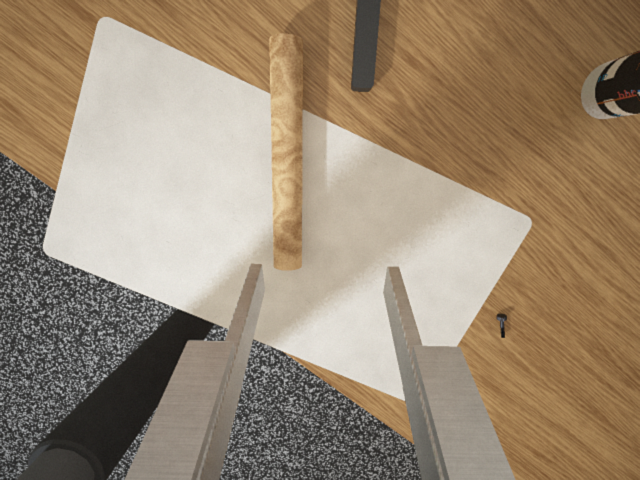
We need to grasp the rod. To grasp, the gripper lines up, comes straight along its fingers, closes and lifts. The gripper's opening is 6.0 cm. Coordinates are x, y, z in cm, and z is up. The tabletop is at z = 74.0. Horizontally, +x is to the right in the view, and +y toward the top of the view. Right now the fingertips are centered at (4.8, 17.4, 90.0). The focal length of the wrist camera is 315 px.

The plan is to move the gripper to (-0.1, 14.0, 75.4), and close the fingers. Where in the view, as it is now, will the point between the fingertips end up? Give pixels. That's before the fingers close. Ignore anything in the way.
(275, 257)

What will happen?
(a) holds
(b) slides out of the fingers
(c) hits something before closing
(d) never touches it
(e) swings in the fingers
a

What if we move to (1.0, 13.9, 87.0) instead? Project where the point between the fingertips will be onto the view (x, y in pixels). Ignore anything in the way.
(263, 312)

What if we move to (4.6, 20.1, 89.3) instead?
(321, 220)

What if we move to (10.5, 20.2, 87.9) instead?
(430, 215)
